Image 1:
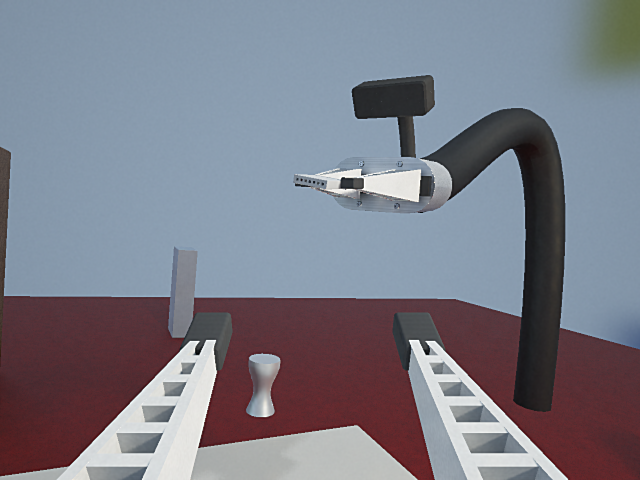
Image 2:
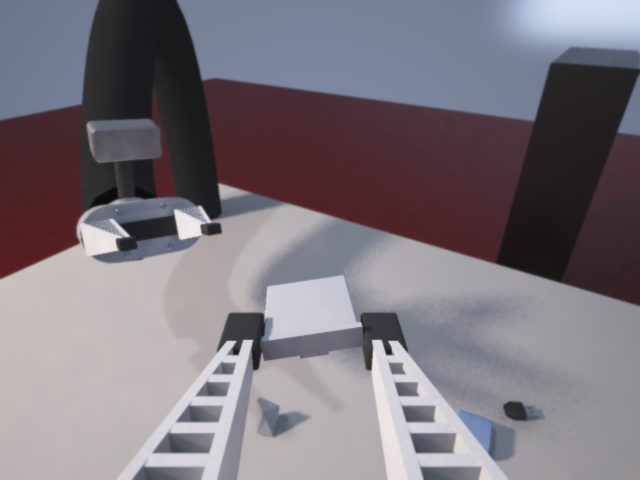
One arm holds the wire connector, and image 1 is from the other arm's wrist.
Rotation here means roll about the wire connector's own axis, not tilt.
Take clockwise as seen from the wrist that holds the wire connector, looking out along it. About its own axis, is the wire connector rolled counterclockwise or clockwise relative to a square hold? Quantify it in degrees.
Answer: counterclockwise, 8°

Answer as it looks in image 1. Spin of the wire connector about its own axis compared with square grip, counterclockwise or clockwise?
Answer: clockwise

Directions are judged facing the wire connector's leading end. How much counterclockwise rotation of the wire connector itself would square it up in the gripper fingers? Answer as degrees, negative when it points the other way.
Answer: +8
